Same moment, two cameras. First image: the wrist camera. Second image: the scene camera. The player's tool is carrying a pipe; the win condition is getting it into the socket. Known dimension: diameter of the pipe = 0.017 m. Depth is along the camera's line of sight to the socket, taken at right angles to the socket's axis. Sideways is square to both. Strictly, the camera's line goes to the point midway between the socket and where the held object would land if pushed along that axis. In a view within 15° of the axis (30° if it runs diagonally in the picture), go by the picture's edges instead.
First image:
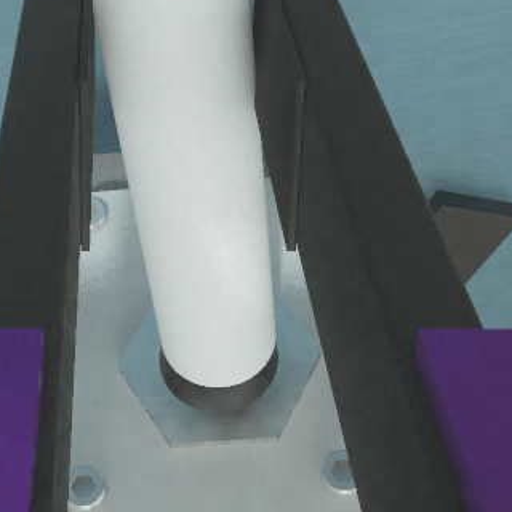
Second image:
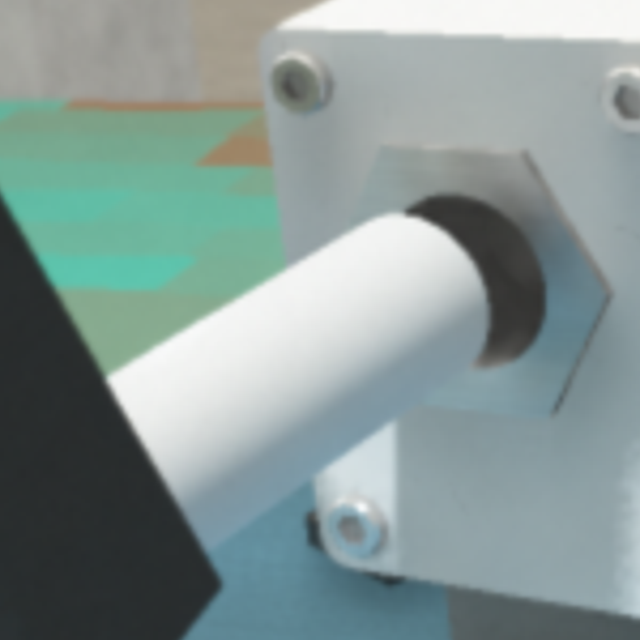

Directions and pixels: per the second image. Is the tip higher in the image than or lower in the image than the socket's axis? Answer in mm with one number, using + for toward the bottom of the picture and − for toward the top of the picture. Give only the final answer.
-1.4
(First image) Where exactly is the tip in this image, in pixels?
[218, 334]
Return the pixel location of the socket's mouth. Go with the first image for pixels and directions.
[218, 357]
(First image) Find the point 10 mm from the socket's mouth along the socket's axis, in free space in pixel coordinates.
[213, 323]
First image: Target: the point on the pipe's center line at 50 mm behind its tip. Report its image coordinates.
[188, 122]
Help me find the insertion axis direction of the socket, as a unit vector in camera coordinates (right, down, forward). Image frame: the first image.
[0.14, 0.67, 0.73]
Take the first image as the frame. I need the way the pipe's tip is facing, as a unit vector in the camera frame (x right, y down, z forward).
[0.13, 0.67, 0.73]
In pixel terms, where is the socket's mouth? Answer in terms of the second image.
[464, 282]
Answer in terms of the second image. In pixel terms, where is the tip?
[411, 299]
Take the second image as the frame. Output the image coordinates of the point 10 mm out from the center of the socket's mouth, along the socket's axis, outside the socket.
[412, 316]
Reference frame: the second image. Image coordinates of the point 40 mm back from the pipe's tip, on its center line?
[169, 456]
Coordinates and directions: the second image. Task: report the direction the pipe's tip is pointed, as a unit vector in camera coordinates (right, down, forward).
[0.58, -0.28, 0.76]
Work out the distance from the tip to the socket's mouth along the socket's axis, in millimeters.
8.9 mm
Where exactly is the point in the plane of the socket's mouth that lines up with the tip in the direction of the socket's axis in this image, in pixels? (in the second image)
[457, 269]
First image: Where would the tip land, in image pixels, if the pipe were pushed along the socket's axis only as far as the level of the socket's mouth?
[222, 364]
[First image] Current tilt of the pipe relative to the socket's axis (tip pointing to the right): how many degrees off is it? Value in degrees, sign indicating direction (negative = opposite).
0
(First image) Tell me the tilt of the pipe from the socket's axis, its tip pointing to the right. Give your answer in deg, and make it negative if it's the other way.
0
